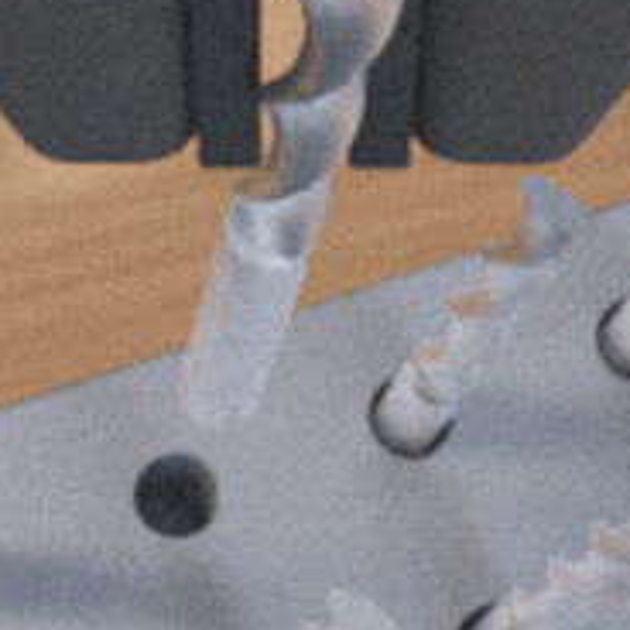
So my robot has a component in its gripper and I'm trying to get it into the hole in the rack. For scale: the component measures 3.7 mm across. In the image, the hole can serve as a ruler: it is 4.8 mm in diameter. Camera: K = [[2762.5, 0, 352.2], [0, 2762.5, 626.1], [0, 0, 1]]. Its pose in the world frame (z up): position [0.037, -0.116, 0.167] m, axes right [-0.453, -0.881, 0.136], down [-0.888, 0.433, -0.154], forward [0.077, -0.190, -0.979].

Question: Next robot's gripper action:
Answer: Swing the component's rear end 3° down in the image, pivoting on its leading end. Shift the component 0.5 mm up in the image. Then push it straight in.
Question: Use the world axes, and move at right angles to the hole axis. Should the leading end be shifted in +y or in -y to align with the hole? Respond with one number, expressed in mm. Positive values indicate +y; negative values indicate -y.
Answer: -0.2
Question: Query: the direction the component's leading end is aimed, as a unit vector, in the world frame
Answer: [-0.04, 0.02, -1.00]
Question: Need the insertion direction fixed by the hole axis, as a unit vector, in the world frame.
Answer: [0.00, 0.00, -1.00]
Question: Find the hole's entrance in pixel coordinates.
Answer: [176, 495]
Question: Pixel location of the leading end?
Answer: [218, 393]
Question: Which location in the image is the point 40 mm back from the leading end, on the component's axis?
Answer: [326, 45]
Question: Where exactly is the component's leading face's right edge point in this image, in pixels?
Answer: [257, 395]
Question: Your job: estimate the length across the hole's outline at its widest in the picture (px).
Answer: 86 px
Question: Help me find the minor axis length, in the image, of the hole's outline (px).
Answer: 83 px
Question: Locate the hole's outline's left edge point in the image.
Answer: [134, 494]
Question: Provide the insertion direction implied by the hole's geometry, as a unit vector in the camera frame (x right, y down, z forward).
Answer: [-0.14, 0.15, 0.98]
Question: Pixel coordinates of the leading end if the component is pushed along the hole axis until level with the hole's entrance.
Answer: [176, 504]
